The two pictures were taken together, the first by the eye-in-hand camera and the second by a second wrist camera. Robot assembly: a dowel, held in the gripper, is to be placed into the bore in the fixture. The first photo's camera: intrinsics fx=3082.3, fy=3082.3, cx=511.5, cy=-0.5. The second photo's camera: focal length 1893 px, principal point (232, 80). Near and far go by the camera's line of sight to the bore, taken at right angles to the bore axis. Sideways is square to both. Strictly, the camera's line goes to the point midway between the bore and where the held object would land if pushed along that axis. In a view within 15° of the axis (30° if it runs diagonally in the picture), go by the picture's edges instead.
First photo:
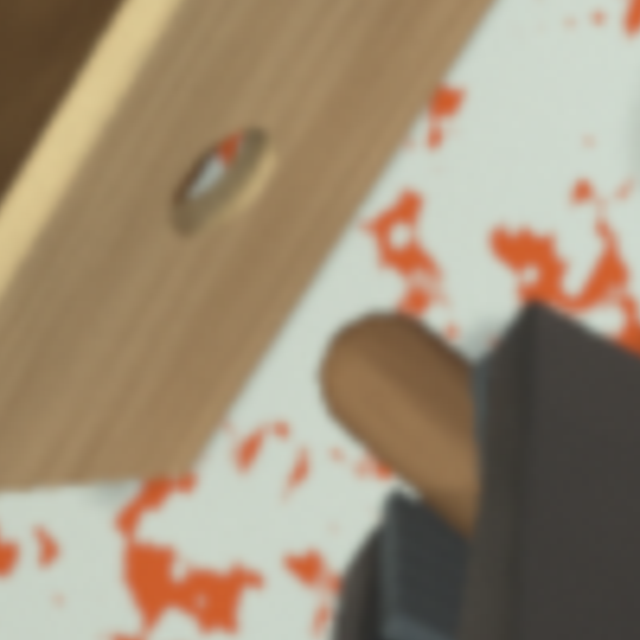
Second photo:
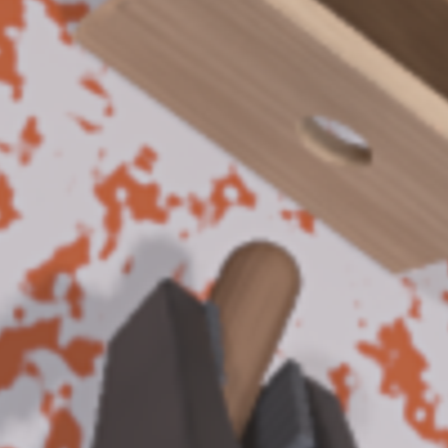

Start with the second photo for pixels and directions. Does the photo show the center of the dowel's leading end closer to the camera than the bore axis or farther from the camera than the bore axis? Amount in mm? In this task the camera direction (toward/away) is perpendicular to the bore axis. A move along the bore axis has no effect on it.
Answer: closer, 2.0 mm
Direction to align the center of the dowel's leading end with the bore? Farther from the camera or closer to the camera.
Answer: farther
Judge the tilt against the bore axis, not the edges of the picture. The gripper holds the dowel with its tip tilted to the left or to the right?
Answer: The tip is tilted to the left.
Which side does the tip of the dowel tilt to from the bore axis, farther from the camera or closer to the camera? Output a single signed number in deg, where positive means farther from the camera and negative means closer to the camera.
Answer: -1.6
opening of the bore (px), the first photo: (222, 183)
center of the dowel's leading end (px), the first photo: (340, 339)
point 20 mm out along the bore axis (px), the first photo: (439, 395)
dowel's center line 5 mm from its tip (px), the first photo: (399, 389)
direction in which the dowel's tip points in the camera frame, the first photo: [-0.71, -0.52, 0.48]
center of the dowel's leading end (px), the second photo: (275, 246)
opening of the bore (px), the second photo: (333, 142)
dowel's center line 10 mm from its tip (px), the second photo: (235, 339)
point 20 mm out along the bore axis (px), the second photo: (245, 312)
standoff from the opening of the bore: 13.5 mm
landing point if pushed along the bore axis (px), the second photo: (334, 132)
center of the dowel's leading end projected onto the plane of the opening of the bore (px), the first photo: (196, 196)
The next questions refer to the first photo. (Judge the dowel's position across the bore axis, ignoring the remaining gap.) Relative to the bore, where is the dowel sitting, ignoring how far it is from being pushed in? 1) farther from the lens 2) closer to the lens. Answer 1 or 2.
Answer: 2
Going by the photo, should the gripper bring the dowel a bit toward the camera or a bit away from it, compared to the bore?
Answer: A bit away from the camera, 1.1 mm.
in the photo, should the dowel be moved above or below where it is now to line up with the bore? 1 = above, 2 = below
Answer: 1
